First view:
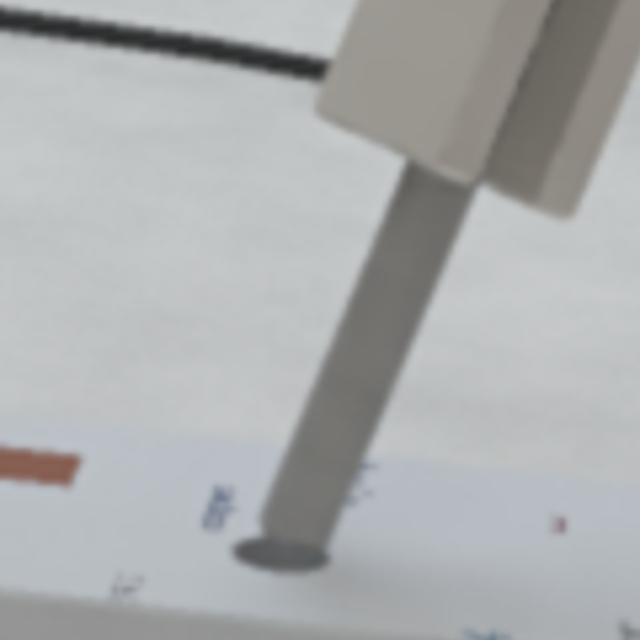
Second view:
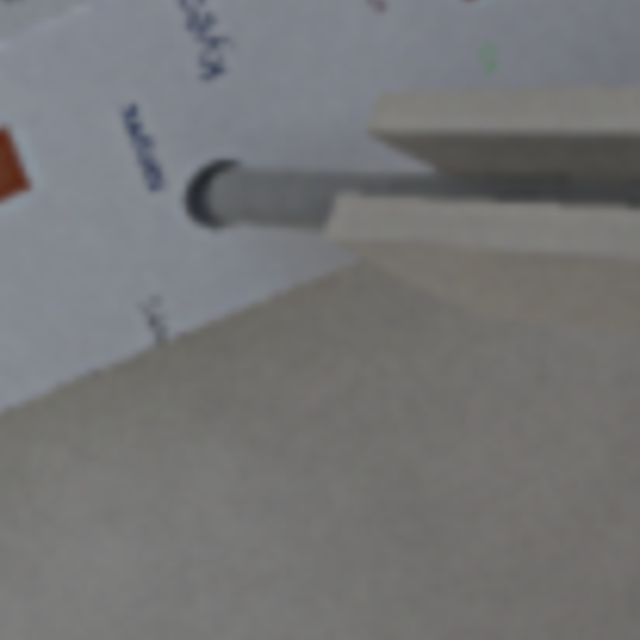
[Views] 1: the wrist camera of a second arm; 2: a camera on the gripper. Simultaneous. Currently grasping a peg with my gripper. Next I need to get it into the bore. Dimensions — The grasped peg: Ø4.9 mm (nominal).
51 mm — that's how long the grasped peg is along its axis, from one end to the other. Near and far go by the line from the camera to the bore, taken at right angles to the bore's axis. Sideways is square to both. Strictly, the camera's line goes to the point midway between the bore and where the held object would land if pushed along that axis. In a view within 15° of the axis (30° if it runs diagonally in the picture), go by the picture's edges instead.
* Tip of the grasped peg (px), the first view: (288, 543)
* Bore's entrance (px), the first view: (280, 554)
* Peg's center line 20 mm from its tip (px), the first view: (411, 248)
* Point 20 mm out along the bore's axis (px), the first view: (307, 250)
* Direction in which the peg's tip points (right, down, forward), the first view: [-0.38, 0.92, 0.09]
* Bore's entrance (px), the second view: (221, 194)
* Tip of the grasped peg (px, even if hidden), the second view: (229, 195)
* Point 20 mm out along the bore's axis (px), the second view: (330, 293)
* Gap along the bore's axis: 0.8 mm
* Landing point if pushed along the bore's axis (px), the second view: (225, 192)
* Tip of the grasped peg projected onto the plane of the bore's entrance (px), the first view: (287, 555)

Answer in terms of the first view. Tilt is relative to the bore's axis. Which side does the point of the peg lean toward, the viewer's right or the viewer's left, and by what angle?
The viewer's left, 17°

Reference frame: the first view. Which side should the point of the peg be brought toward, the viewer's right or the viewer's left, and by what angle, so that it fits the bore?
The viewer's right, 17°

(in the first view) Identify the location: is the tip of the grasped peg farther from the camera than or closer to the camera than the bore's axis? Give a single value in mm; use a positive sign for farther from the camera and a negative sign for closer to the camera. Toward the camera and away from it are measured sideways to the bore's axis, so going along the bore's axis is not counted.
0.0

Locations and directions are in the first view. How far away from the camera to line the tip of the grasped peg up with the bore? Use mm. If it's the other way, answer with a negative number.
0.0

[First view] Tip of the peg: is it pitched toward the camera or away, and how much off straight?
Toward, 14°

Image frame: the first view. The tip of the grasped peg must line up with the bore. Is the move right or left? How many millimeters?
Left, 0.4 mm
